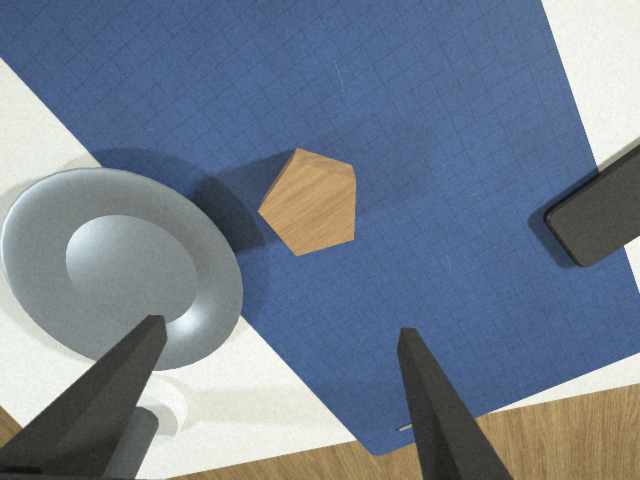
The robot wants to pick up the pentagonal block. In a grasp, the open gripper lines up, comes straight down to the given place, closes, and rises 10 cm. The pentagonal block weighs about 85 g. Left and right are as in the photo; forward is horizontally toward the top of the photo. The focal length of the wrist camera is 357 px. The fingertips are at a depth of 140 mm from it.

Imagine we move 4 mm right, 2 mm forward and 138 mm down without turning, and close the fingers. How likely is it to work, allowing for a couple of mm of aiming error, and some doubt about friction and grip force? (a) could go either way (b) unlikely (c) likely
c

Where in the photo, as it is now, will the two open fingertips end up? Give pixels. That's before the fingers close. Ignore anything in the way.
(245, 202) and (369, 209)

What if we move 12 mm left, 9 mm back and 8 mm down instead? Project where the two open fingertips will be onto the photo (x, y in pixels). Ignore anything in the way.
(148, 331) and (364, 341)

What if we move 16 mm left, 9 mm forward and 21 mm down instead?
(143, 279) and (354, 290)

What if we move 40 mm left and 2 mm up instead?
(60, 329) and (296, 340)

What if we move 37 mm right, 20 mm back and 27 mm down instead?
(272, 324) and (459, 333)

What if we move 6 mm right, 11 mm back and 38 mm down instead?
(212, 295) and (394, 304)

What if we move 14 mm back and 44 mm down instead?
(204, 293) and (380, 302)

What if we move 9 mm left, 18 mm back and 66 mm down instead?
(201, 277) and (358, 285)

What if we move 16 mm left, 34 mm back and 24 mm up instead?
(115, 443) and (360, 453)
